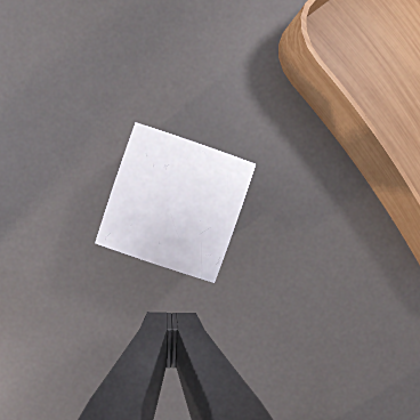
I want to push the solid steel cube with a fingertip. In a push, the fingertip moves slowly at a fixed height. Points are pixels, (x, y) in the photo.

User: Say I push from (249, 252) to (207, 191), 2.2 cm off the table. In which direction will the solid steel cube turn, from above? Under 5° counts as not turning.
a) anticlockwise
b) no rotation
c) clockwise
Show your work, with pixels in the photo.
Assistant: In the photo, it goes mostly up.
The center of mass is at (174, 201).
The push's line passes right of the center of mass.
Pushing up, right of the center of mass, turns it counterclockwise.
Answer: a
